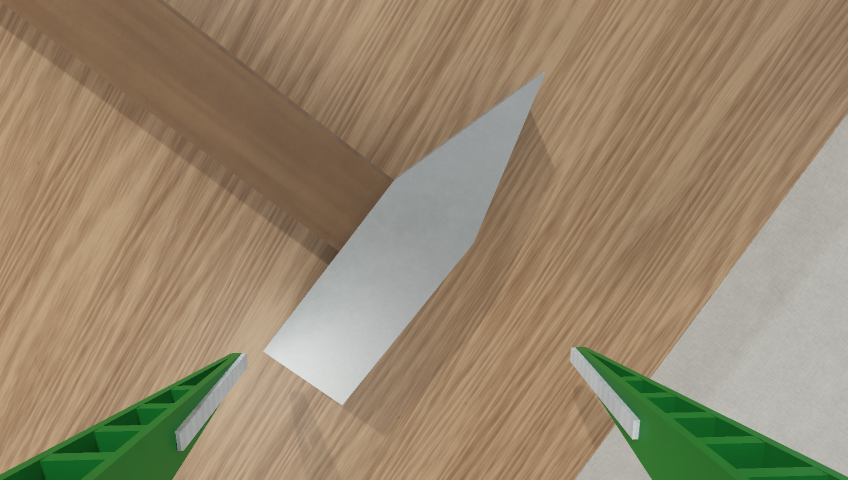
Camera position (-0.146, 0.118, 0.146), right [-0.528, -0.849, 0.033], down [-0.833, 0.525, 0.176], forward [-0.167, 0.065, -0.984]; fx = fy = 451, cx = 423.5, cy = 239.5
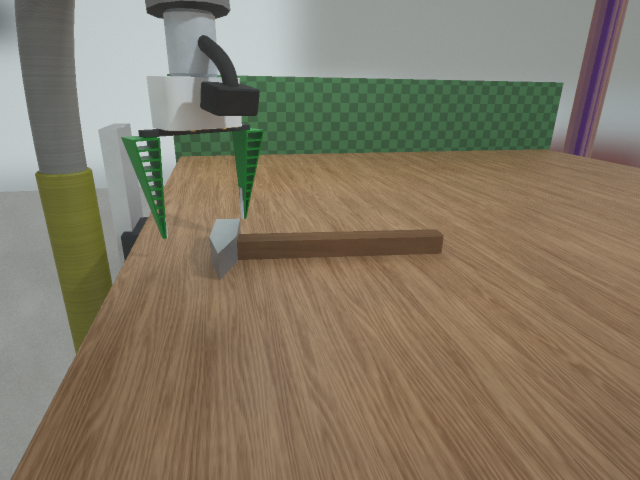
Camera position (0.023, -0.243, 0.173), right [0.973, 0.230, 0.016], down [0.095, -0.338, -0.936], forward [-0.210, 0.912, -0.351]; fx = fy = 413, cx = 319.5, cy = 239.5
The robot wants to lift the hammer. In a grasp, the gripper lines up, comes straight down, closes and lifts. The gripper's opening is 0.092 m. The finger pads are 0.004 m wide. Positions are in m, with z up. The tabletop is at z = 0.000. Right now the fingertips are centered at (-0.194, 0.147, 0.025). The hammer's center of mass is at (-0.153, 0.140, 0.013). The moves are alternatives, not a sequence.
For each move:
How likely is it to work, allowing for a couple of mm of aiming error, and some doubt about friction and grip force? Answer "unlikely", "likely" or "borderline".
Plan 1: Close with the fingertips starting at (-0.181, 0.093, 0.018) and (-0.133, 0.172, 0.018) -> borderline
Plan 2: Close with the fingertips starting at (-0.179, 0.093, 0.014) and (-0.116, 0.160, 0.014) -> unlikely
